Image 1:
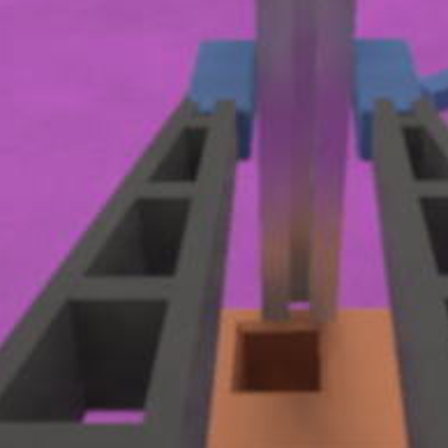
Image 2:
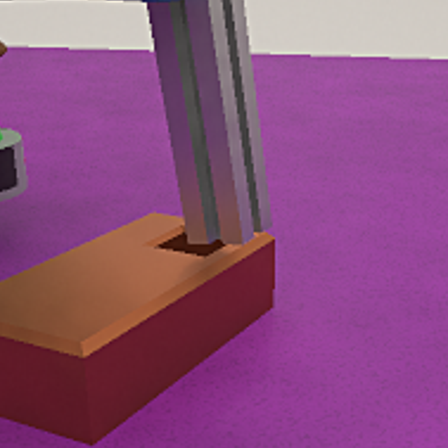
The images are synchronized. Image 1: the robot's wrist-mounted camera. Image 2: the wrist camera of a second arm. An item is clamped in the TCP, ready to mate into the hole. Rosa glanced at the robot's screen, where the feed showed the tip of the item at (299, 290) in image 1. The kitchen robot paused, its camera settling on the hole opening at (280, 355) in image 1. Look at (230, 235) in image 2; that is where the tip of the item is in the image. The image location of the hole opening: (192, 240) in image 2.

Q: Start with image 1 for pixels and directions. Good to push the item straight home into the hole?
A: Not yet. Tilt the item's tail end 8.8 degrees away from the viewer, pivoting on its bottom. Move the item 3.9 mm to the left and 12.9 mm toward the viewer. Then push it straight in.

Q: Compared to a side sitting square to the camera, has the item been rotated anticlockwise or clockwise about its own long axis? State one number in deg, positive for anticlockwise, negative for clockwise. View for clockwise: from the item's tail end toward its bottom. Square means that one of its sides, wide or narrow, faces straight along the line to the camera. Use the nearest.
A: 0.9
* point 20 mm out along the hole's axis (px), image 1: (278, 274)
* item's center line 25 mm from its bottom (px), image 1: (300, 203)
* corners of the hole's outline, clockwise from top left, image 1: (242, 326), (319, 325), (321, 387), (237, 387)
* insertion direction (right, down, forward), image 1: [0.00, 0.90, 0.44]
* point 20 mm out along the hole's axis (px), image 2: (190, 159)
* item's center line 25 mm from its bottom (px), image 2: (214, 127)
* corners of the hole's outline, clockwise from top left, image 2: (149, 244), (182, 227), (234, 236), (203, 254)
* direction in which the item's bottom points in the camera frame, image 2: [0.13, 0.89, 0.44]
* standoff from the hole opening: 4.5 mm
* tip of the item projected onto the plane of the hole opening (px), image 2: (231, 253)
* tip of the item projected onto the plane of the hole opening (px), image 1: (299, 307)

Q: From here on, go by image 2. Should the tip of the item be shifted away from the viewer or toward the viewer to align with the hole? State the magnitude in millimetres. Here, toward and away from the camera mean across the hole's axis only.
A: 9.7 mm away

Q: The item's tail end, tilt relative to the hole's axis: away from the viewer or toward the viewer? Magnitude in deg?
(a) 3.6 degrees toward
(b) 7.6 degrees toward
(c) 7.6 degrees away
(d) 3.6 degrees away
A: d

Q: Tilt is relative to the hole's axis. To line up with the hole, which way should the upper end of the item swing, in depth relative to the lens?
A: Toward the lens
